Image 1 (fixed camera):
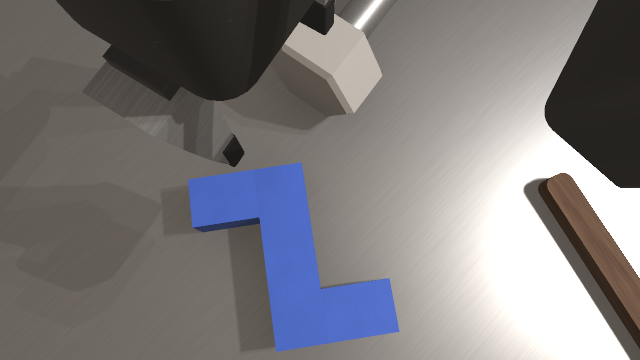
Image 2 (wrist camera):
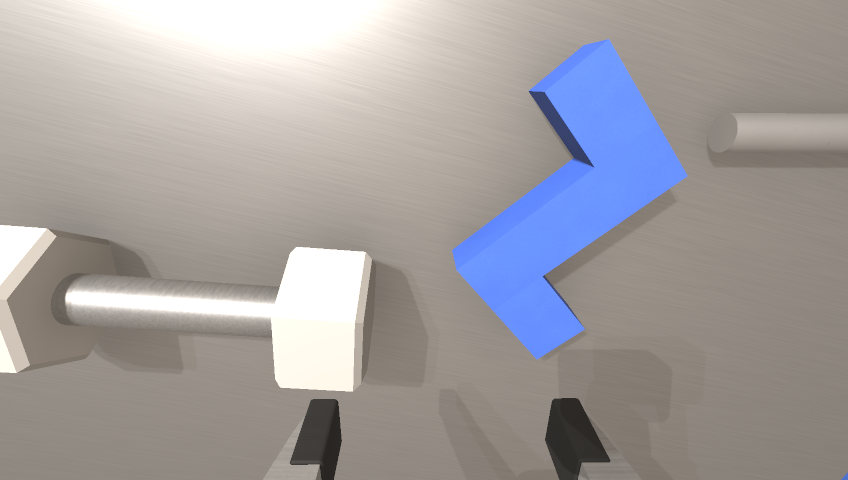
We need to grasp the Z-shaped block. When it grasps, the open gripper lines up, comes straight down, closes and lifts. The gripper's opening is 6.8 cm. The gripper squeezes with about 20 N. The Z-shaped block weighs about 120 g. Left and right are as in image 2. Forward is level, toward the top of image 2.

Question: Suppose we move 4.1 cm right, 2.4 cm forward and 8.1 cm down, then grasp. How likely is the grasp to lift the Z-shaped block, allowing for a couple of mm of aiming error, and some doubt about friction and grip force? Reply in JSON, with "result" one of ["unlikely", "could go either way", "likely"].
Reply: {"result": "could go either way"}
